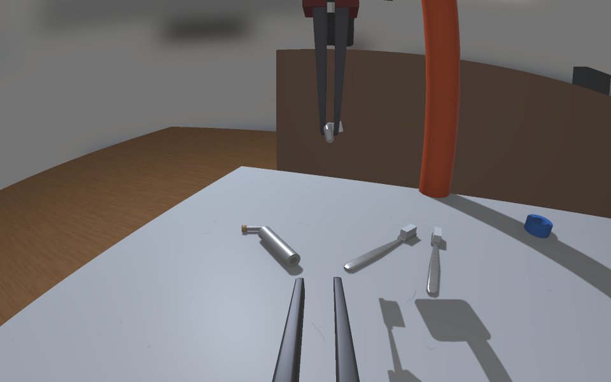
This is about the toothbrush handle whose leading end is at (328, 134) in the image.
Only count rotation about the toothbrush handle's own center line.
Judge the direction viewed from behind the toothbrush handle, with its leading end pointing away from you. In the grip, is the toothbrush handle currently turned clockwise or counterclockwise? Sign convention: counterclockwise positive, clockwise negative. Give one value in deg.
-13
